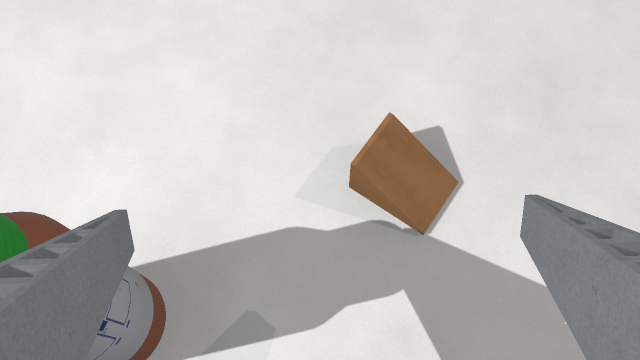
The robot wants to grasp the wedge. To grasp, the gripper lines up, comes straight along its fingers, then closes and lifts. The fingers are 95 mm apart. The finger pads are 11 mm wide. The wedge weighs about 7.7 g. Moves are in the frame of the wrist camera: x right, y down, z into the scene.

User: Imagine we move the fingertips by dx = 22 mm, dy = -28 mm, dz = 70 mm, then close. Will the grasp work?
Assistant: No

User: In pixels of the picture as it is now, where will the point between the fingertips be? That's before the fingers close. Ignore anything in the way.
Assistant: (382, 132)

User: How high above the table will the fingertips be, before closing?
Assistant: 23 mm

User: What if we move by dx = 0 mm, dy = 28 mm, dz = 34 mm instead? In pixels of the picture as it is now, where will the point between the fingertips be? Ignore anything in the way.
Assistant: (324, 306)

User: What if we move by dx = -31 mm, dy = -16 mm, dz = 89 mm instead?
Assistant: (248, 166)
